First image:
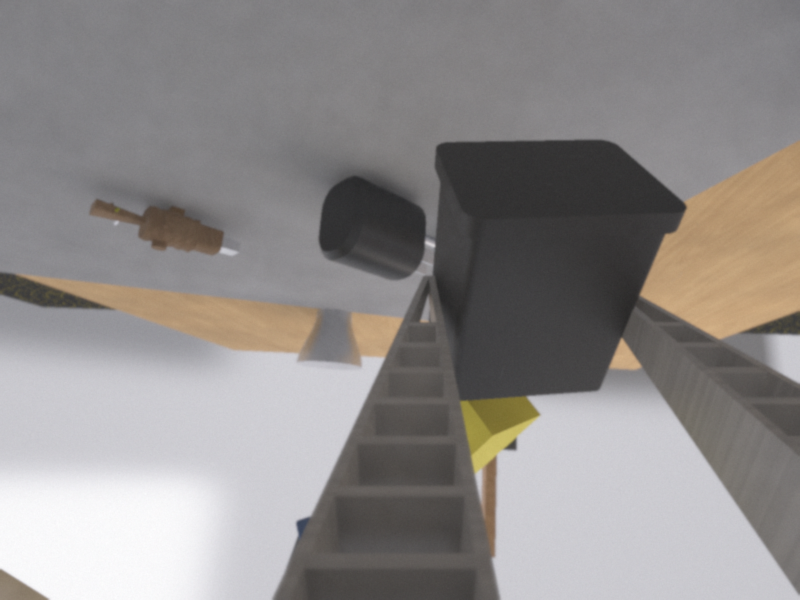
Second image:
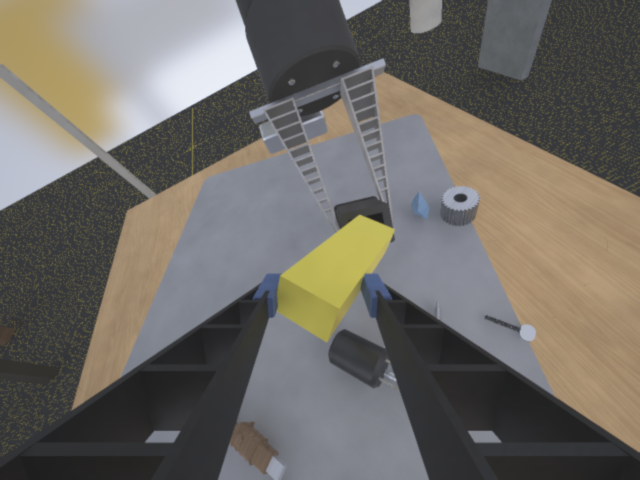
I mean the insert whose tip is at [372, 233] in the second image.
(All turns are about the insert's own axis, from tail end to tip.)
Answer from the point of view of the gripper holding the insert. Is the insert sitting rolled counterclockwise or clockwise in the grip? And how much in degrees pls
15 deg clockwise
